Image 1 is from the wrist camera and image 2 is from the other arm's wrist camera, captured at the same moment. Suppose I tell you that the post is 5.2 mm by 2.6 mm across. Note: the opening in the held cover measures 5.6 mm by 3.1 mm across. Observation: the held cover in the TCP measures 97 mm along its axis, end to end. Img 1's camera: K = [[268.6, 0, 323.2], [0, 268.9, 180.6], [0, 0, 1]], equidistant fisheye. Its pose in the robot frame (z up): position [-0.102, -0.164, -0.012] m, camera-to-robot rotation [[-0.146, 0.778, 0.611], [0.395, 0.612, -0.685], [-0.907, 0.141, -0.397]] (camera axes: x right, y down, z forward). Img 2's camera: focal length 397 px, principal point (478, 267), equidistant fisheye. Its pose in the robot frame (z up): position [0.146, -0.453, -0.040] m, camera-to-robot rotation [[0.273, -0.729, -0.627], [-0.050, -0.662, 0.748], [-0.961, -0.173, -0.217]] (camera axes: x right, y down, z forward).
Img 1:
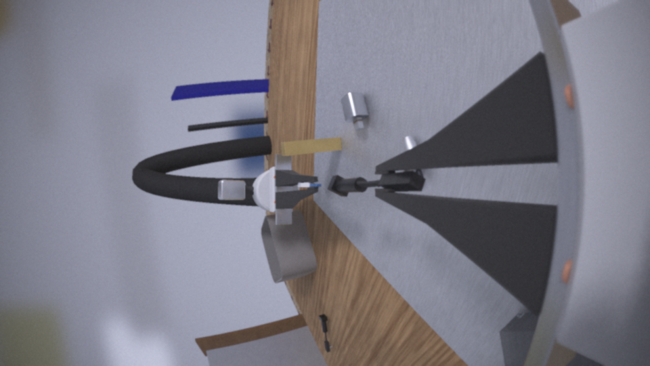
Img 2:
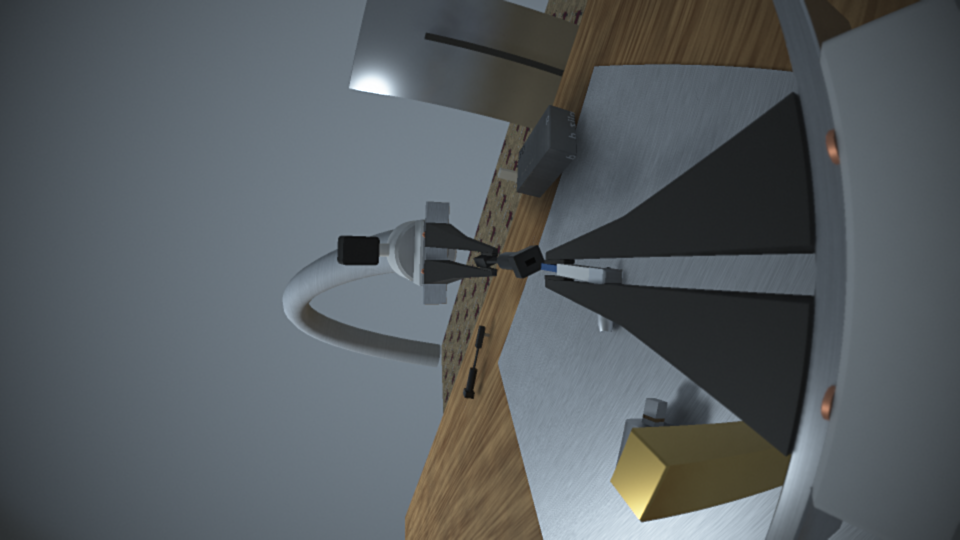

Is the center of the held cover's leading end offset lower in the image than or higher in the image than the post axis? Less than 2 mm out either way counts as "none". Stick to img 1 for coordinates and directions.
none
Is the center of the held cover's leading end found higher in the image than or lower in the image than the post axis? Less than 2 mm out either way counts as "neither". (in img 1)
neither
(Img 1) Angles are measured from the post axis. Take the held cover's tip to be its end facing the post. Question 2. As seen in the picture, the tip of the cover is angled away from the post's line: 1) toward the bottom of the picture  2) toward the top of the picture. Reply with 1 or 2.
1
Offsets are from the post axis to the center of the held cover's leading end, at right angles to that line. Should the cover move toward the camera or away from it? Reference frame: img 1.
toward
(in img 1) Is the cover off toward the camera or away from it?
away
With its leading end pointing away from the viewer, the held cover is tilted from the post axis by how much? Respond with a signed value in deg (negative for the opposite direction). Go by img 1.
+1
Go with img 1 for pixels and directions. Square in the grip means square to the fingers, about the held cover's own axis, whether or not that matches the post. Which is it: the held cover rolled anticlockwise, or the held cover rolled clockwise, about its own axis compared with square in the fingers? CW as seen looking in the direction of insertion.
Clockwise
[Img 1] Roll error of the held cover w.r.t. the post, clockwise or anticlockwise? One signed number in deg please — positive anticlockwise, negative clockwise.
-25
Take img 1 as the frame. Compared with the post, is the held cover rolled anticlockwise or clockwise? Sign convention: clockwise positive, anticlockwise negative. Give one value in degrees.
+25
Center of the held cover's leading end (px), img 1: (337, 186)
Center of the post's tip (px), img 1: (319, 185)
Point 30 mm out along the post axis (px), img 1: (332, 185)
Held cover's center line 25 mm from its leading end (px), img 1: (351, 185)
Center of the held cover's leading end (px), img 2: (530, 261)
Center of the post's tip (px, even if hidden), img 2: (546, 266)
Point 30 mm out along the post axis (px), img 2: (522, 262)
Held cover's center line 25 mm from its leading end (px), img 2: (513, 261)
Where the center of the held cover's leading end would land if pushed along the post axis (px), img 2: (555, 265)
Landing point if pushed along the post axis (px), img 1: (323, 185)
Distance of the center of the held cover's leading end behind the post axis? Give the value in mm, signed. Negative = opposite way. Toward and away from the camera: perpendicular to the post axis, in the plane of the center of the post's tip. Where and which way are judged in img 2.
+4.0
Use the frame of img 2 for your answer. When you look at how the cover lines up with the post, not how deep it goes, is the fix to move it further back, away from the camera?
No
